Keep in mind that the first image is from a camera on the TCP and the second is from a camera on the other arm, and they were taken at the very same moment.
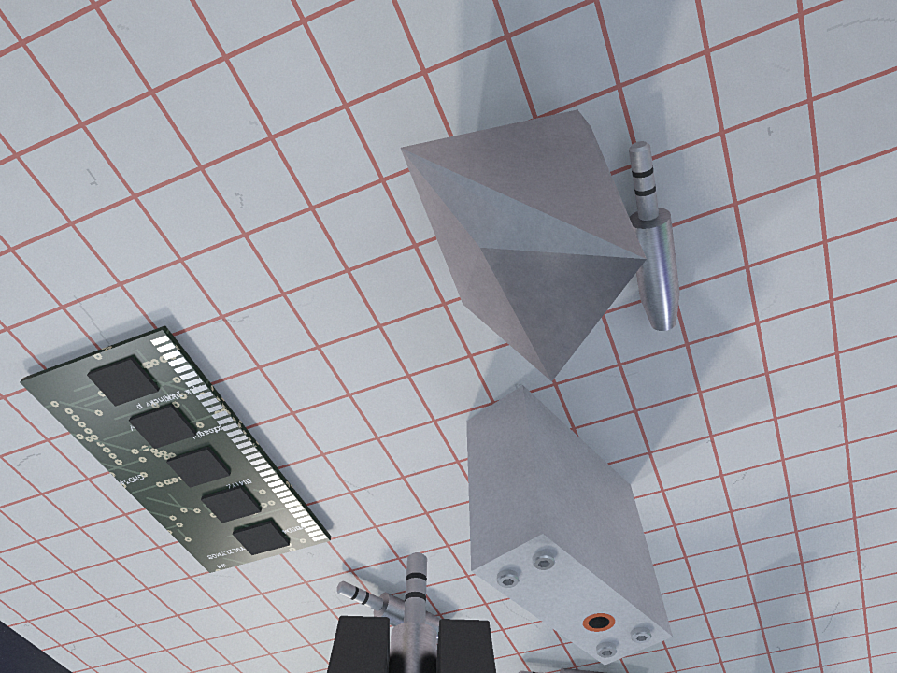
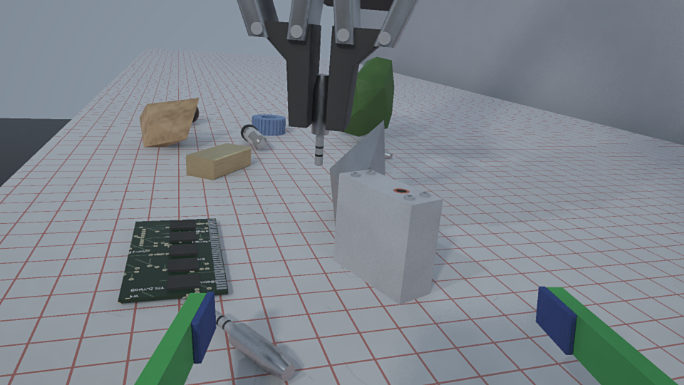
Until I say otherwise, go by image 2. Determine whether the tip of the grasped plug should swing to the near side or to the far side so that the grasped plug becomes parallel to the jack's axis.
Near side
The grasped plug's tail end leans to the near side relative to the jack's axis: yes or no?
Yes
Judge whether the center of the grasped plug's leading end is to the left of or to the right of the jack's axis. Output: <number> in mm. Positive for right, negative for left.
-33.9
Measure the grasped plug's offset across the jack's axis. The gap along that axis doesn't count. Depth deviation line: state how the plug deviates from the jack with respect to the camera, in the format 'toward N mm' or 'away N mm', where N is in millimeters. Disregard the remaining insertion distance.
away 23.1 mm
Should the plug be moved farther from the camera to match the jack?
No
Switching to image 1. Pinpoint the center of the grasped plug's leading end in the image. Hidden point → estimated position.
(417, 556)
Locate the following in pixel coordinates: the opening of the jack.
(598, 622)
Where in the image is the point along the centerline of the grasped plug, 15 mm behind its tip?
(413, 639)
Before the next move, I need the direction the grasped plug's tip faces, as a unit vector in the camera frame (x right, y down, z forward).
[0.01, -0.63, 0.78]
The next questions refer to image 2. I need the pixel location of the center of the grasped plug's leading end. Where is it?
(318, 165)
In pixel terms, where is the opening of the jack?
(401, 190)
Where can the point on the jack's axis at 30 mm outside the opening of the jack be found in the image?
(410, 112)
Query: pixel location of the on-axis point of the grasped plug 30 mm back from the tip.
(322, 94)
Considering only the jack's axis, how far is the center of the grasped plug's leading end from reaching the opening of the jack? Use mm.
1.1 mm
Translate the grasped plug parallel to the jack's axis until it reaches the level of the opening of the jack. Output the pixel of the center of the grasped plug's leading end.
(318, 167)
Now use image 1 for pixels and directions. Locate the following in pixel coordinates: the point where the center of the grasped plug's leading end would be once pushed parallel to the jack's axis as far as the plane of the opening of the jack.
(417, 551)
